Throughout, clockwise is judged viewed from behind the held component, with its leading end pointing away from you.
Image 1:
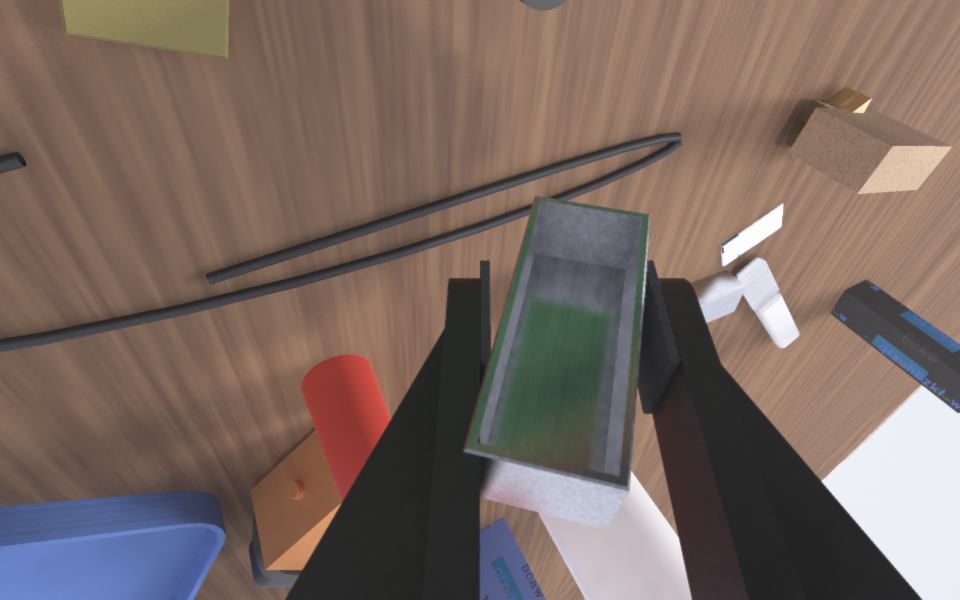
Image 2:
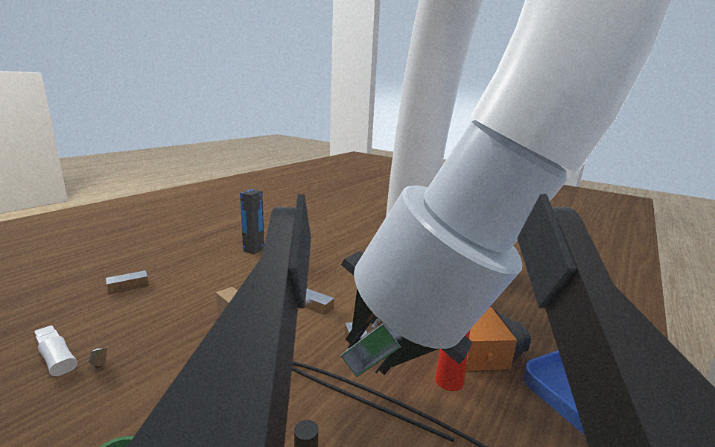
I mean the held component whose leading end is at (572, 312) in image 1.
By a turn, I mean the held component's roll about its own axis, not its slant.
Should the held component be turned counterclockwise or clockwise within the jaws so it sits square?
Clockwise
